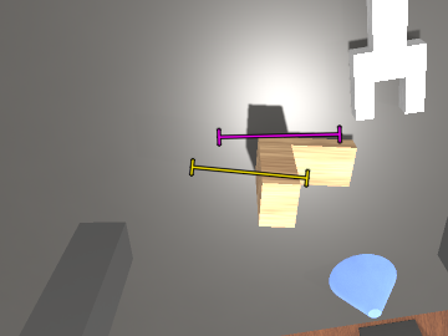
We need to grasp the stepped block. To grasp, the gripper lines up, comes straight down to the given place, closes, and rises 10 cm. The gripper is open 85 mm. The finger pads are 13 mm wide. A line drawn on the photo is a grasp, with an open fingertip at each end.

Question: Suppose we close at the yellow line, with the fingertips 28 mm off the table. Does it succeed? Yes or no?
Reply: Yes
